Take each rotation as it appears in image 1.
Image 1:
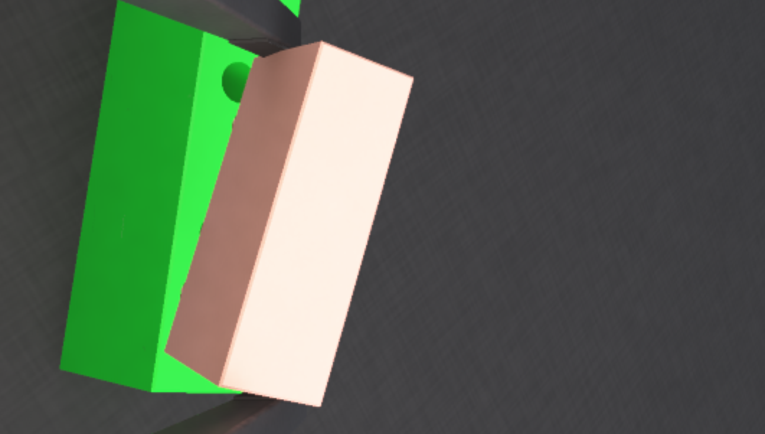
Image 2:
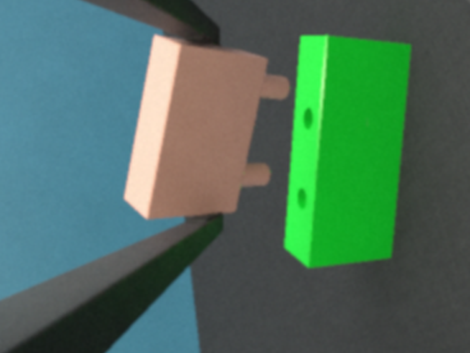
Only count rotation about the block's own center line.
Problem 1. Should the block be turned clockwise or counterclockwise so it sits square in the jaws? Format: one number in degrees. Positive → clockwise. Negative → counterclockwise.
-17

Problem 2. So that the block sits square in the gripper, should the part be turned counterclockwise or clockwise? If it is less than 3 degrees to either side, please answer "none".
Counterclockwise
